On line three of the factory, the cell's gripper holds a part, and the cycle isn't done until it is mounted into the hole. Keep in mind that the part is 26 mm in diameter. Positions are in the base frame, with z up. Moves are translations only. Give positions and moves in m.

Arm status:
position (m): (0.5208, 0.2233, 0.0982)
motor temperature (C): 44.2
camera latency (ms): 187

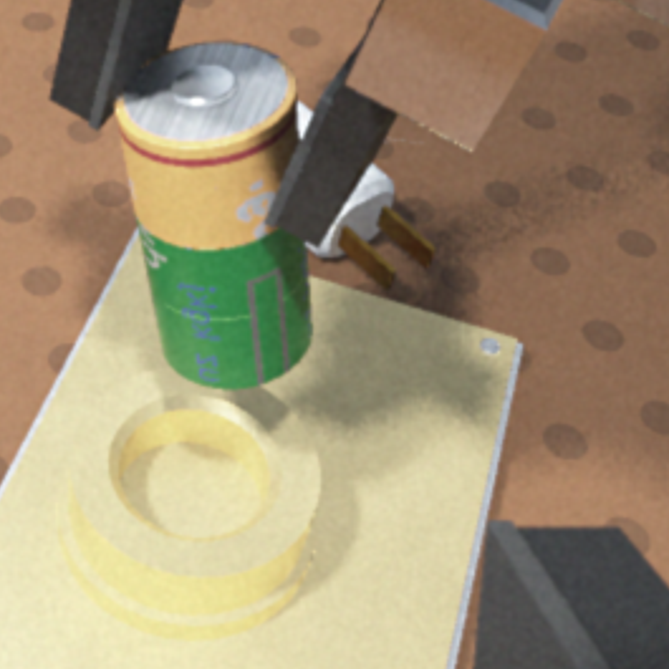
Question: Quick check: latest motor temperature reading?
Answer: 44.2 C
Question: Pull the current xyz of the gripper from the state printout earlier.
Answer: (0.5208, 0.2233, 0.0982)
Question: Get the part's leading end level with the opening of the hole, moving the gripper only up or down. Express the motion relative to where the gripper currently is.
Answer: (0.0000, 0.0000, -0.0285)
